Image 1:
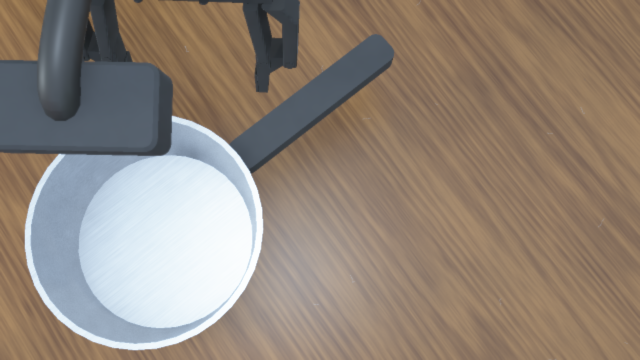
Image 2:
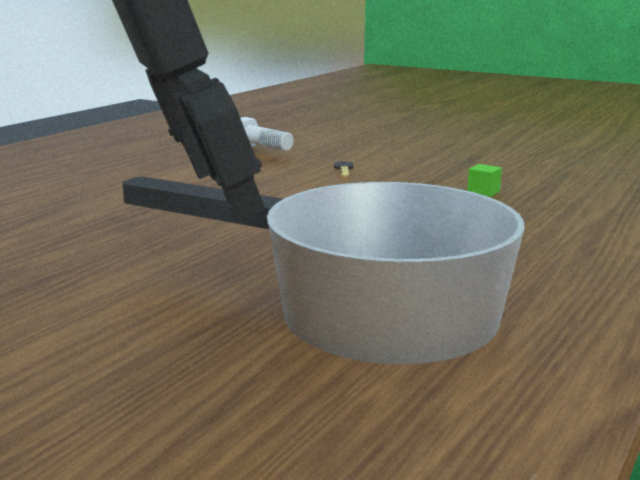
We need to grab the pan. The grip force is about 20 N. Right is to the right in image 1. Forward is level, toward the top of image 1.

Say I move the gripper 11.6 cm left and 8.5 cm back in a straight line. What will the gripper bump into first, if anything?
Nothing
